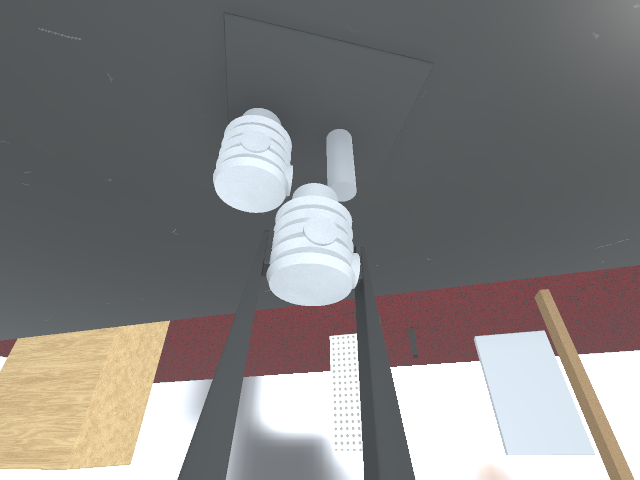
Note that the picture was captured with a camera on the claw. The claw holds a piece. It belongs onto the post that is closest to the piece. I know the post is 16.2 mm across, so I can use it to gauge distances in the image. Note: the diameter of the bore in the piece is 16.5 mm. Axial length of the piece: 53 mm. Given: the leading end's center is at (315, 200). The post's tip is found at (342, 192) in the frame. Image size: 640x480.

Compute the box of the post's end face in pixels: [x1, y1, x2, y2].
[327, 182, 356, 201]

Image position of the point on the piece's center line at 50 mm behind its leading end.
(311, 280)

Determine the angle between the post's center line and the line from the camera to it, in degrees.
48 degrees

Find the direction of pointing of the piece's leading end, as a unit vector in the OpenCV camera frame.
[0.01, -0.77, 0.64]

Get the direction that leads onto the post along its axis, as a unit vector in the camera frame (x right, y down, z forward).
[-0.01, -0.83, 0.56]

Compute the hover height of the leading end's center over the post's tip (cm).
0.76 cm

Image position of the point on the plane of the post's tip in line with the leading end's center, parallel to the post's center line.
(315, 189)

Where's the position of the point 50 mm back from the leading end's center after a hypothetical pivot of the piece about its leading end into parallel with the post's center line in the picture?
(314, 285)

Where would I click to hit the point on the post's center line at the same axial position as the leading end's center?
(342, 202)

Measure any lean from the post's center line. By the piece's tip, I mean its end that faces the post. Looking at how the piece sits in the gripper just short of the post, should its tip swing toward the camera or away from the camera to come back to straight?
Its tip should swing 6° toward the camera.

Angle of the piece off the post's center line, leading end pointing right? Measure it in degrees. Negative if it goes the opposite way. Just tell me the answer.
1

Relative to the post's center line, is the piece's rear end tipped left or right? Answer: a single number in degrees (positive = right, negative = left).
-1

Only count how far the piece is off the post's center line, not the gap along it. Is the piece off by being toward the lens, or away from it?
Toward the lens, 2.5 mm.

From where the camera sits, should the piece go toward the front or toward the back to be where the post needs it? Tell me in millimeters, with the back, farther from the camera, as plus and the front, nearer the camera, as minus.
+2.5 mm
